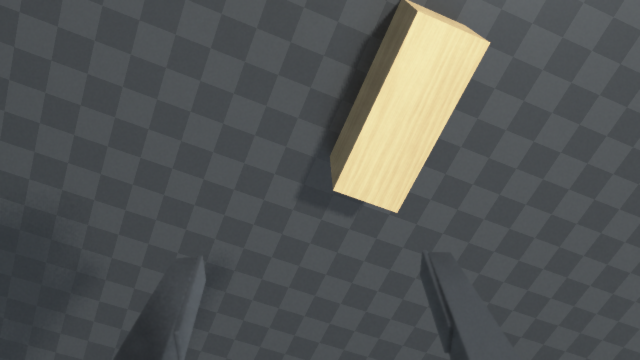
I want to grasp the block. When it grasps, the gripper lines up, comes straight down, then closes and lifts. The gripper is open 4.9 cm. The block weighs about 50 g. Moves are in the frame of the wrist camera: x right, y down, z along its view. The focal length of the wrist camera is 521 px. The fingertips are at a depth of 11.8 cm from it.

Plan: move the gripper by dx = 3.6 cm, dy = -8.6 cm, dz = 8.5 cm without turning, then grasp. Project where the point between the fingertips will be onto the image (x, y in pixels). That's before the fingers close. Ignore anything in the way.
(409, 9)

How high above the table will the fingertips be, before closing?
1.9 cm

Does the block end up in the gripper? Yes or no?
No
